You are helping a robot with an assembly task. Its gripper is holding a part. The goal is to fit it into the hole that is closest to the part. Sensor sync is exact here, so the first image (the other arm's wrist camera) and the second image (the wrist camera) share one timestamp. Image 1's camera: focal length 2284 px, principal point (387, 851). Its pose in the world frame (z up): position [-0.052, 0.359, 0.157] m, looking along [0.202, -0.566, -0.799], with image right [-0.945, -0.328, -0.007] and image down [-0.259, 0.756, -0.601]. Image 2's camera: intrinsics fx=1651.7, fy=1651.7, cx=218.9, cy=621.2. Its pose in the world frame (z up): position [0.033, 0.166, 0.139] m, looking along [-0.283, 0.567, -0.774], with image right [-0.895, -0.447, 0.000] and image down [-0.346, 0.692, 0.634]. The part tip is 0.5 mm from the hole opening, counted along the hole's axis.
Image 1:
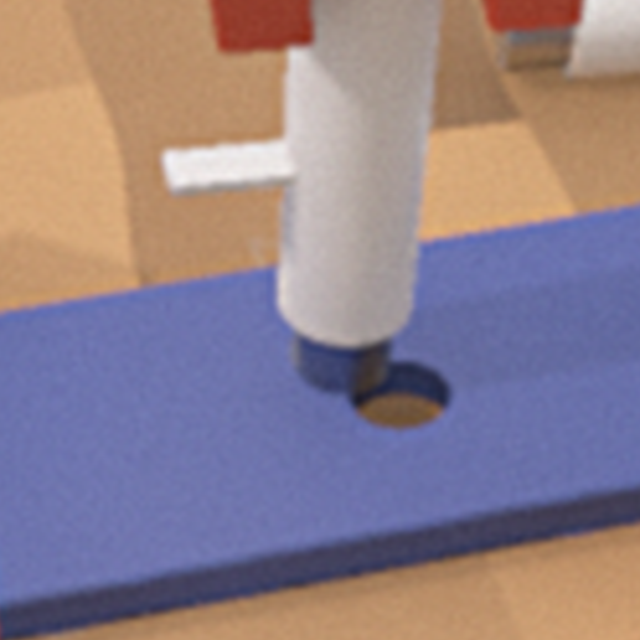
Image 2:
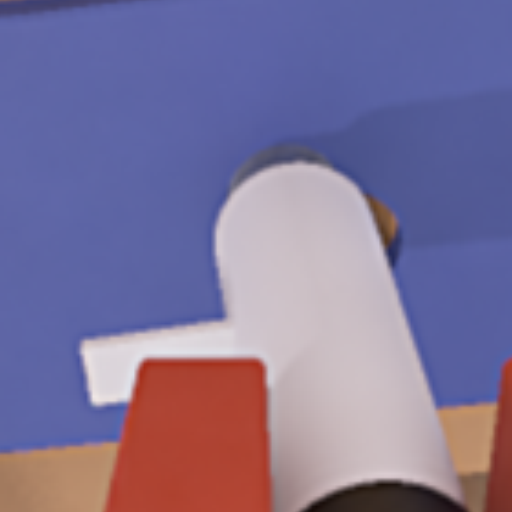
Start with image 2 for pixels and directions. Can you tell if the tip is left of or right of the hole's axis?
left

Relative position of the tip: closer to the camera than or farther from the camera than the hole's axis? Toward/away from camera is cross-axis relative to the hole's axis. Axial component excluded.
closer

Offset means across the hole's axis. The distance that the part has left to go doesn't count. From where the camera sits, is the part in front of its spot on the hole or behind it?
in front
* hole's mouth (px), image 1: (399, 394)
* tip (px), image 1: (341, 363)
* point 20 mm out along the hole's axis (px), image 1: (399, 206)
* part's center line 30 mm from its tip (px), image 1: (361, 66)
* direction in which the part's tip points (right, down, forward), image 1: [-0.07, 0.61, 0.79]
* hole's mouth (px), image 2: (343, 245)
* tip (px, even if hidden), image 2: (284, 197)
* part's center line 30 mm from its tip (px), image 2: (335, 407)
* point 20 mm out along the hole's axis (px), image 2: (360, 379)
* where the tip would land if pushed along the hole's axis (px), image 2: (283, 194)
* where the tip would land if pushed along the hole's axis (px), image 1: (341, 367)

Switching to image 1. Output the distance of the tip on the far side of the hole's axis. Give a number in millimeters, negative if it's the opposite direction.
3.7

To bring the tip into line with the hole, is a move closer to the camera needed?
yes
